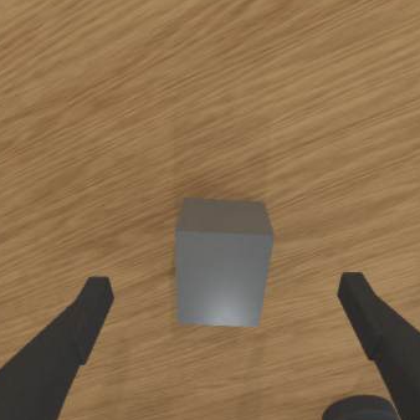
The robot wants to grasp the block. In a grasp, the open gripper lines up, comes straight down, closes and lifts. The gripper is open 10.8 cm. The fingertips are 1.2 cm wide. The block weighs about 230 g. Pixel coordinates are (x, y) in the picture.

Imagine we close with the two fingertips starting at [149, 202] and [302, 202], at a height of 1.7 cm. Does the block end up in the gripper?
No
